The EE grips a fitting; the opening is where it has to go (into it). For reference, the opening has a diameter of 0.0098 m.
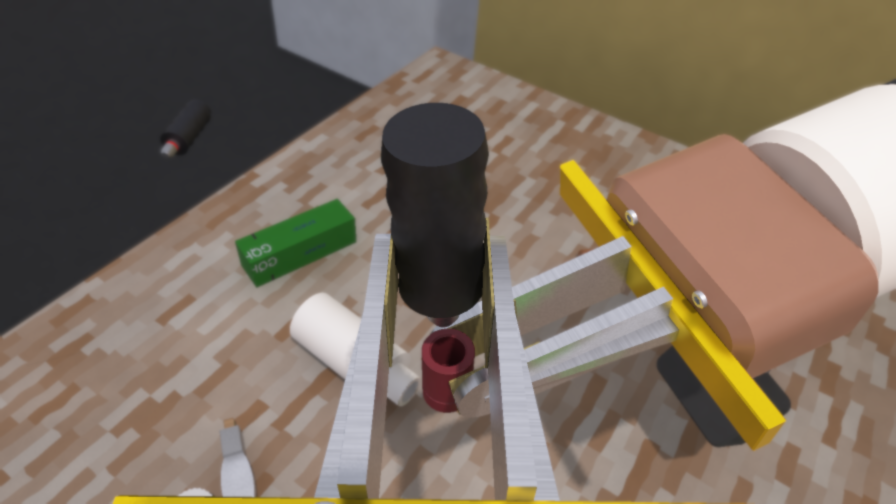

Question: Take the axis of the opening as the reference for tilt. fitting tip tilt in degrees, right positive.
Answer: 3
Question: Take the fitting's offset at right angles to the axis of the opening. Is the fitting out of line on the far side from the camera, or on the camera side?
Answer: On the far side from the camera, 4.5 mm.
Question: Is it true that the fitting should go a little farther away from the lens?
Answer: No
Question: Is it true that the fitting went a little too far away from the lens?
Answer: Yes
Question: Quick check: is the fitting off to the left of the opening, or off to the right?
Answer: It's off to the left.
